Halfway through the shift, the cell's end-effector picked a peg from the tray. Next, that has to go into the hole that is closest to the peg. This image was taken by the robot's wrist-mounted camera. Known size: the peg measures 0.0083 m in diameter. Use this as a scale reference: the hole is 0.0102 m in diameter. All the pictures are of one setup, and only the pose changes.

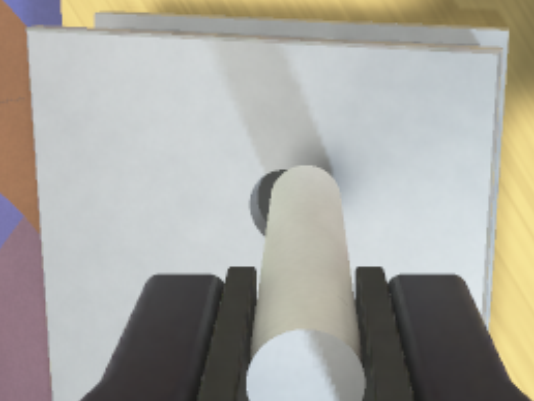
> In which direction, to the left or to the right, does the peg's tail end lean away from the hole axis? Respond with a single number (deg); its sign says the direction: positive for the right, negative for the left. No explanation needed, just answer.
15
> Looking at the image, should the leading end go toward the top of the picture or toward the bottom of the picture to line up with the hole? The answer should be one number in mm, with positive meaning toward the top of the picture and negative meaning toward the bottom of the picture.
-2.9
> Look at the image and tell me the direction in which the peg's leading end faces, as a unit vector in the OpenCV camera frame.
[0.00, -0.22, 0.98]
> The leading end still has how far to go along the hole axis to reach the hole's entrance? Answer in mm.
4.0 mm

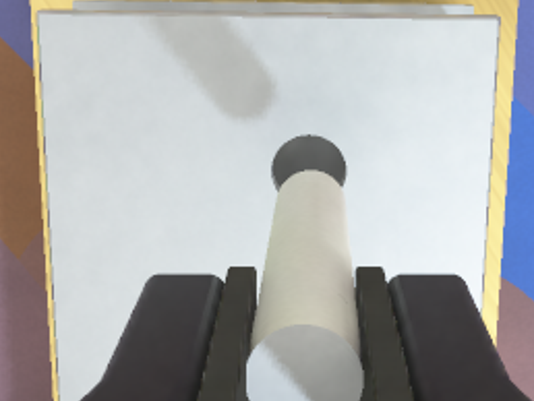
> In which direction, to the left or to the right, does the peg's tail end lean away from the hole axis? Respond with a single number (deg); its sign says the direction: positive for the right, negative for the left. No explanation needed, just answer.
-1
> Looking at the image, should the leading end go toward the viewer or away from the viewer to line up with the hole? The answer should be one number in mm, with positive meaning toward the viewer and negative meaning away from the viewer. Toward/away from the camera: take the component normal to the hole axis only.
0.0
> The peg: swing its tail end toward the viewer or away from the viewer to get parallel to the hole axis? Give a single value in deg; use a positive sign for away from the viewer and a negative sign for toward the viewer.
1
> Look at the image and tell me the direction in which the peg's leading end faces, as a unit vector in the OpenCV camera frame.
[0.02, -0.19, 0.98]
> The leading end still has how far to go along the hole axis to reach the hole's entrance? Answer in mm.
14.1 mm

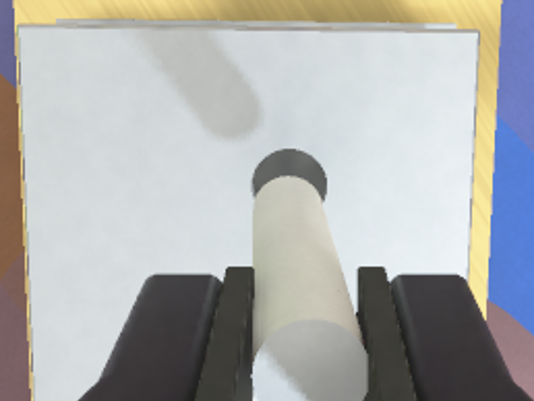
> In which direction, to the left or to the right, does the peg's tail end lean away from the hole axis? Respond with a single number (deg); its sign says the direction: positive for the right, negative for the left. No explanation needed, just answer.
3
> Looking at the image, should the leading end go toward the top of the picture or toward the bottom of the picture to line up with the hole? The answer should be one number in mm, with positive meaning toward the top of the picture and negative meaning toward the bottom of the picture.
-0.2
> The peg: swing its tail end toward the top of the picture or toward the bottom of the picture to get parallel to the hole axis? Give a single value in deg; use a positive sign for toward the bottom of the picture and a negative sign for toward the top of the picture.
0
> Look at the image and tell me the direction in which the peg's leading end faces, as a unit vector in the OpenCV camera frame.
[-0.06, -0.17, 0.98]
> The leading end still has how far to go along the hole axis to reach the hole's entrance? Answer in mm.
Unclear when looking along the axis: roughly 5 to 18 mm. A look from the side would settle it.

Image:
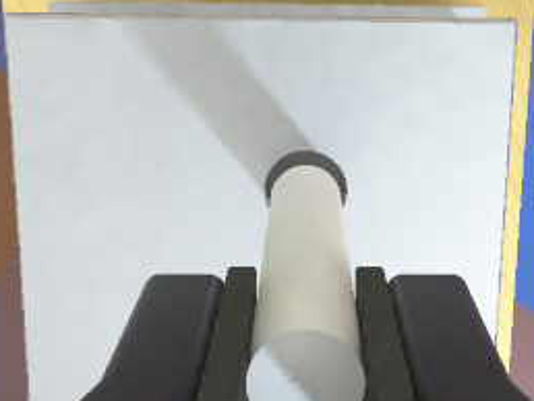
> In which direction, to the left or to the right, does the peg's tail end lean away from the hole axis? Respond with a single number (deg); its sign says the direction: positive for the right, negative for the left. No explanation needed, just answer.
0
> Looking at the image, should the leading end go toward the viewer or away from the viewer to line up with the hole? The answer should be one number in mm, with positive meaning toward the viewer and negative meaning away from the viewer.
0.0
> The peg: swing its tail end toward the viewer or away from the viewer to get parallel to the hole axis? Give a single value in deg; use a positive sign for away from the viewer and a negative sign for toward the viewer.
0
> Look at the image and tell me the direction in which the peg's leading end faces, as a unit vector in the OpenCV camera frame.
[0.00, -0.22, 0.98]
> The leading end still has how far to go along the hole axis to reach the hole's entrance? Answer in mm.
3.3 mm

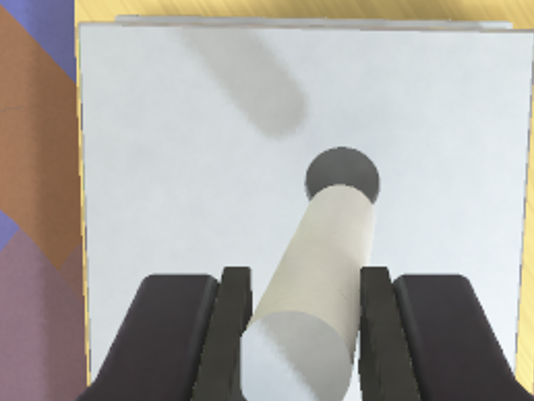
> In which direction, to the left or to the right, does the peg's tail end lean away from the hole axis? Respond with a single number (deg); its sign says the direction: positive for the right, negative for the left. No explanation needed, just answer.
-3
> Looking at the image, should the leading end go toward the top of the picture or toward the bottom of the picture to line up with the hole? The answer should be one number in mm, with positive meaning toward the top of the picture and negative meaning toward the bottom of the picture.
0.8
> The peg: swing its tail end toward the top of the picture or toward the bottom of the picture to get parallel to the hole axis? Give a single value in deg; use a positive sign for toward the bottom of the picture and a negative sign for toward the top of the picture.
2
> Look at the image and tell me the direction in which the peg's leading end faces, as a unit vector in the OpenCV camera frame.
[0.12, -0.13, 0.98]
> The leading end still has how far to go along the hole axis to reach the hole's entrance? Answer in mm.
Unclear when looking along the axis: roughly 6 to 19 mm. A look from the side would settle it.

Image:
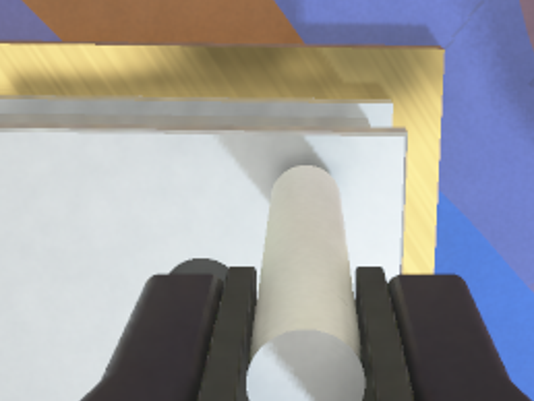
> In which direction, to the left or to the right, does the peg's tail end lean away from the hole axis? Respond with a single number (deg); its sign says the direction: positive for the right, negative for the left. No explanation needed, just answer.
0
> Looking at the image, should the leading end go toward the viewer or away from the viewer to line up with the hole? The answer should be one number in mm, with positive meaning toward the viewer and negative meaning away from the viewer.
-15.2
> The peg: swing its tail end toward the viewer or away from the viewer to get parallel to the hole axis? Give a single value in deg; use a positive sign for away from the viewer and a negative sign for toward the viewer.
0
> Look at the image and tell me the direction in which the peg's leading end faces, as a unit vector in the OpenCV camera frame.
[0.00, -0.22, 0.98]
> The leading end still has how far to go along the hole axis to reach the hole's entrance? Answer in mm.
1.7 mm

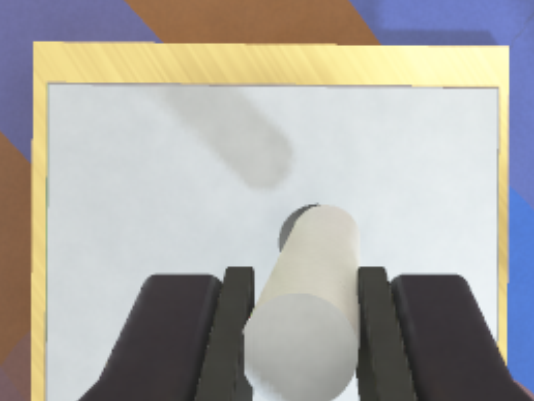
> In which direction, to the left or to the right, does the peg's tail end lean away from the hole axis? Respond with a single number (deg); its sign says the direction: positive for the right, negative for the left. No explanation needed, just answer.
-7
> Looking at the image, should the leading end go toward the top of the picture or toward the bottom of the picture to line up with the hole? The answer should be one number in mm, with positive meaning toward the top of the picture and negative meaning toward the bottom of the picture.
-2.0
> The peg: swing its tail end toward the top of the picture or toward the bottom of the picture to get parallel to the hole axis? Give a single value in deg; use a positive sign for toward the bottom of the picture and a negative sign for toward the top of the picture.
-3
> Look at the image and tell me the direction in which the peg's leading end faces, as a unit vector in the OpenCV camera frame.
[0.07, -0.05, 1.00]
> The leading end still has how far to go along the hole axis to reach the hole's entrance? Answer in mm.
Unclear when looking along the axis: roughly 4 to 17 mm. A look from the side would settle it.

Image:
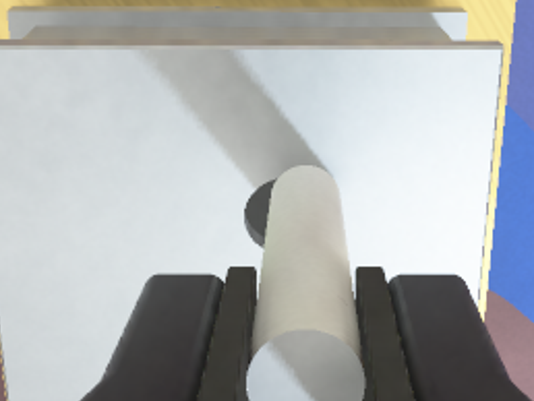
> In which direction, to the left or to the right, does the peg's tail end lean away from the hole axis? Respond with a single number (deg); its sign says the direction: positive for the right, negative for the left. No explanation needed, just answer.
-3
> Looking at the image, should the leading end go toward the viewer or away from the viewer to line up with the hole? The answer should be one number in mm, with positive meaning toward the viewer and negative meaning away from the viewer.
-2.4
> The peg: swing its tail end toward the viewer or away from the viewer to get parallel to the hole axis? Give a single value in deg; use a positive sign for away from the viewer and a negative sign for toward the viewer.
8
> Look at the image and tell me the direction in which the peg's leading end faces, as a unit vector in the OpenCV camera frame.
[0.00, -0.22, 0.98]
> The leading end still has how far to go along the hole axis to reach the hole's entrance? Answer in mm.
0.7 mm
